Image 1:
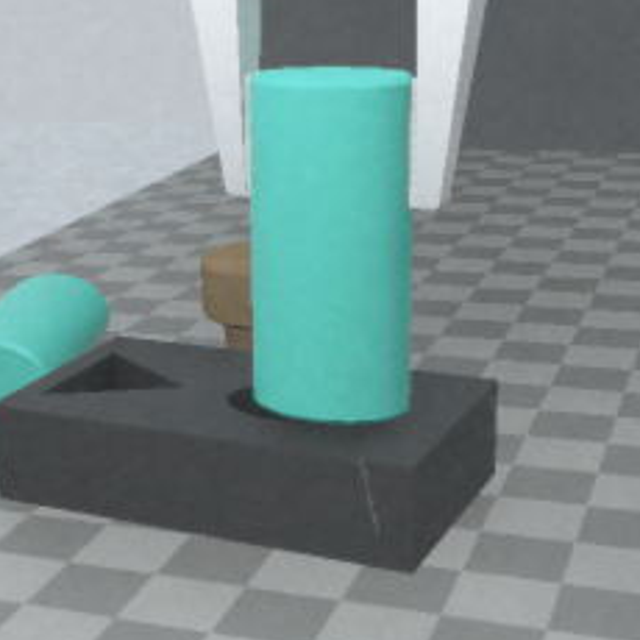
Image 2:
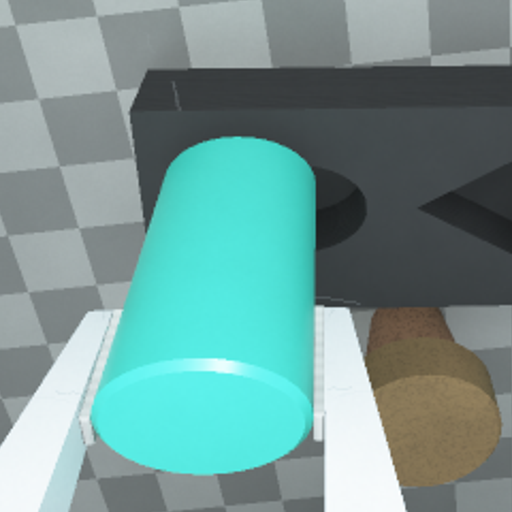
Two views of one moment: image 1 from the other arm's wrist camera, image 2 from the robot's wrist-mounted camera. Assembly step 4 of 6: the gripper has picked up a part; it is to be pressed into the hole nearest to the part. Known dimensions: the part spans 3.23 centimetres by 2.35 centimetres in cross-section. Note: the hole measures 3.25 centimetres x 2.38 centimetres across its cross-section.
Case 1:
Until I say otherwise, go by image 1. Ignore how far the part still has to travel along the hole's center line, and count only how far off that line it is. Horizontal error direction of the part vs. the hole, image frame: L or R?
R
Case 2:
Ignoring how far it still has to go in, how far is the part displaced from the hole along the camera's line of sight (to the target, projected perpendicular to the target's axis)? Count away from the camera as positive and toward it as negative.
-14 mm
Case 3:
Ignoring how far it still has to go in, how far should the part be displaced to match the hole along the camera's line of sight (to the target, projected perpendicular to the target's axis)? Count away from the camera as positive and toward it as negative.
+14 mm
